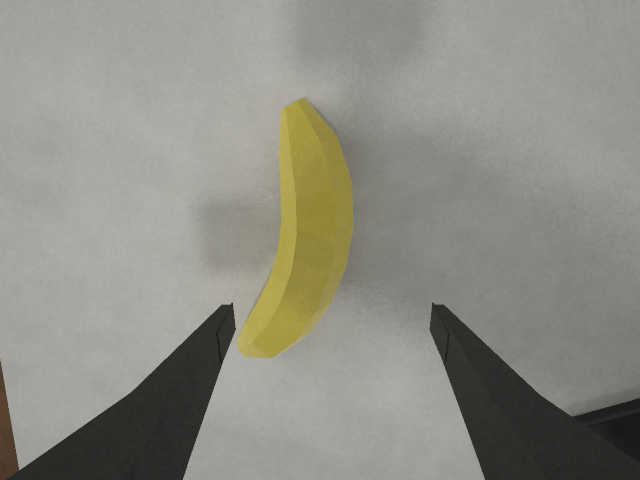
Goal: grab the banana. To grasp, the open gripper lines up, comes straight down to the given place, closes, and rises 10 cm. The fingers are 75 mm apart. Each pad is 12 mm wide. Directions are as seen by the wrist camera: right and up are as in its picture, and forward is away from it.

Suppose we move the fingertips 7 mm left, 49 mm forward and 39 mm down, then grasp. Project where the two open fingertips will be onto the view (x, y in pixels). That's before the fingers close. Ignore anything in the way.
[241, 373] and [388, 373]

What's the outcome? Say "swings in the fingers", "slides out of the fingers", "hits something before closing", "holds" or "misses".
misses

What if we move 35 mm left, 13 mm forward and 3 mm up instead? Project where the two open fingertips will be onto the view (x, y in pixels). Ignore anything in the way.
[159, 302] and [338, 301]

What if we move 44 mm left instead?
[120, 316] and [314, 316]

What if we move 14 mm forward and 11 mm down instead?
[242, 334] and [421, 335]

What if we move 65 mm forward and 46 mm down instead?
[260, 376] and [396, 377]

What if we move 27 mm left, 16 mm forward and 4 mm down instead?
[179, 316] and [355, 317]

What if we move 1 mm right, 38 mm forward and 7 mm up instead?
[254, 286] and [409, 286]

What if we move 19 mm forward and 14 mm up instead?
[244, 275] and [417, 274]
